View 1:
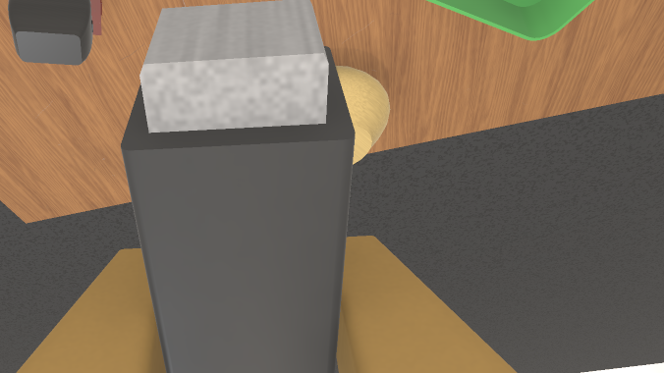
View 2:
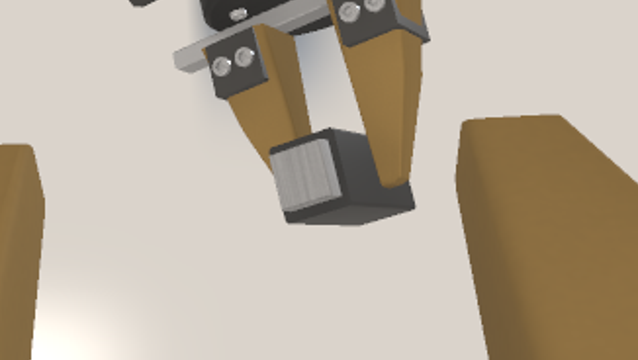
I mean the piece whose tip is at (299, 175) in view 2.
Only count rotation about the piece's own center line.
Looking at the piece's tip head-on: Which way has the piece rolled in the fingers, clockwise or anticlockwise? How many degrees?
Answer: 1 deg clockwise
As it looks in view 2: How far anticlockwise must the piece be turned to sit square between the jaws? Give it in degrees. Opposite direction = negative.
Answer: 1
